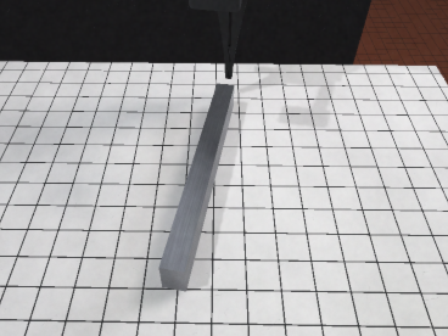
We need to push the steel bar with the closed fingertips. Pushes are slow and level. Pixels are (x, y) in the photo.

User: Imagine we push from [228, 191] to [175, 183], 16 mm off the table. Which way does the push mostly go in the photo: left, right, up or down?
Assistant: left

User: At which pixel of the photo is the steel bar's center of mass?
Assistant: [204, 169]

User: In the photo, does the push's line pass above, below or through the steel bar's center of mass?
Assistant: Below it

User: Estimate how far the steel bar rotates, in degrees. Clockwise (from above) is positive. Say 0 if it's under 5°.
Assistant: 17
